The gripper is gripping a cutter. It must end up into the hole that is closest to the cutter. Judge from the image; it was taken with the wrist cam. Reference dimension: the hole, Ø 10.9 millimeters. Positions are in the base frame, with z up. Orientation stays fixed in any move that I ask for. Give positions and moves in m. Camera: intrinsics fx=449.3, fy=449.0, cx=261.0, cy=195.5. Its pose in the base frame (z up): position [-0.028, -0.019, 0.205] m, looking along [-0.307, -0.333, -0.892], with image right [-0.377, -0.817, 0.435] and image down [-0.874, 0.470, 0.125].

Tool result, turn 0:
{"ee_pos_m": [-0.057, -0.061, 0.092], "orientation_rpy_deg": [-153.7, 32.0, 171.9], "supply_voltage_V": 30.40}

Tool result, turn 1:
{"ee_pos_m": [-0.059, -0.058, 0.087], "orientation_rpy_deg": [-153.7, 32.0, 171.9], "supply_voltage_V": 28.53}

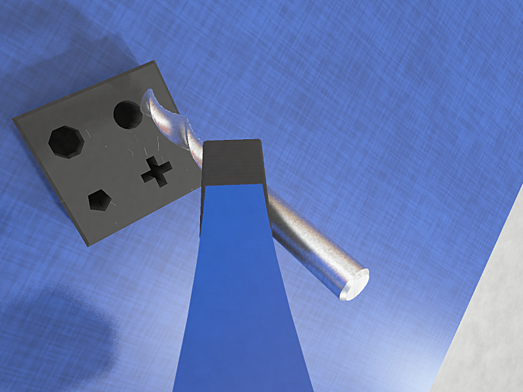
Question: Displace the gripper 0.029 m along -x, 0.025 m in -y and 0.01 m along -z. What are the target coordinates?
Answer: [-0.088, -0.083, 0.077]
